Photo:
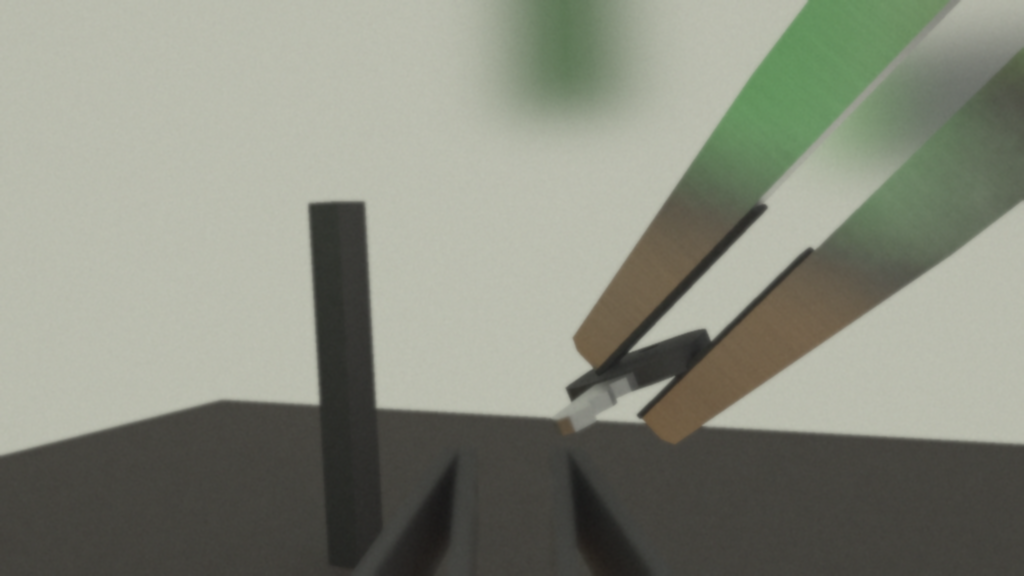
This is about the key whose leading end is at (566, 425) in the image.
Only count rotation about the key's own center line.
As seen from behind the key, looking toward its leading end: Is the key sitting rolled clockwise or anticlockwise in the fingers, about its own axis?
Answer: Anticlockwise

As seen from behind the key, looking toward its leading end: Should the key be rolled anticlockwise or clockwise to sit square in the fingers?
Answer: Clockwise

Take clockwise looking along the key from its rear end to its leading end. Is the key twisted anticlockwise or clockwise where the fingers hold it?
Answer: Anticlockwise

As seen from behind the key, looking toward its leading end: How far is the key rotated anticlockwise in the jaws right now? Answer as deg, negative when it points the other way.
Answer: 24
